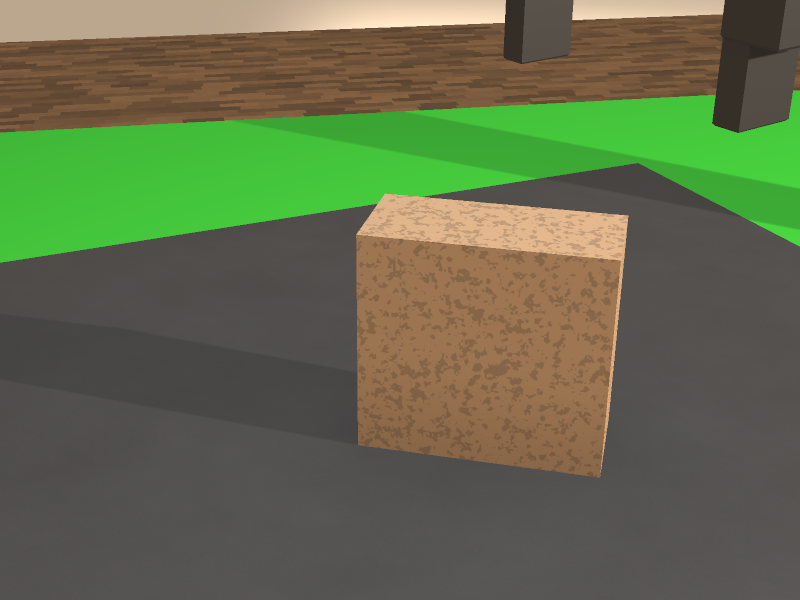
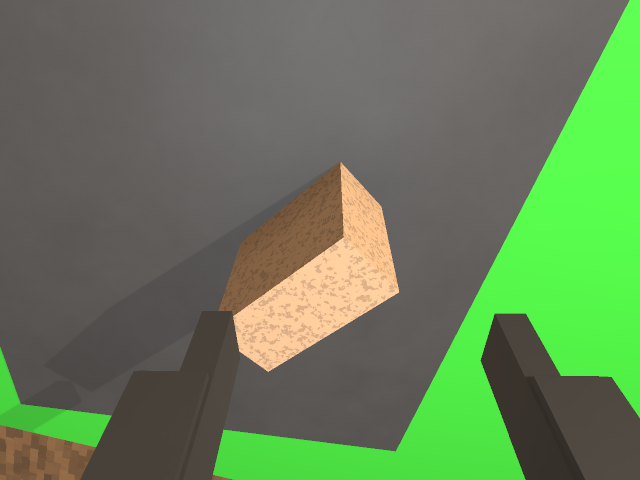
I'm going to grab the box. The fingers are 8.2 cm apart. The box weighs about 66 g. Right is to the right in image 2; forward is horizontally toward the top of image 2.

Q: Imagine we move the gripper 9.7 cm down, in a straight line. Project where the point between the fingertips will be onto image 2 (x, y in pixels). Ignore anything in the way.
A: [349, 198]

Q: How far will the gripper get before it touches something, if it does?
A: All the way

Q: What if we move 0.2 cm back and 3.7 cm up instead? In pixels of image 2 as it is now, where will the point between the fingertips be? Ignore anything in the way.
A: [368, 448]

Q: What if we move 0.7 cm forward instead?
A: [361, 320]

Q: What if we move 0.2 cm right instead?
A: [366, 335]

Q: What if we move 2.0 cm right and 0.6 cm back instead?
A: [420, 349]

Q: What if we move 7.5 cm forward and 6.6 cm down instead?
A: [361, 52]

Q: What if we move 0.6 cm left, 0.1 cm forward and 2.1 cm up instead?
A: [343, 386]
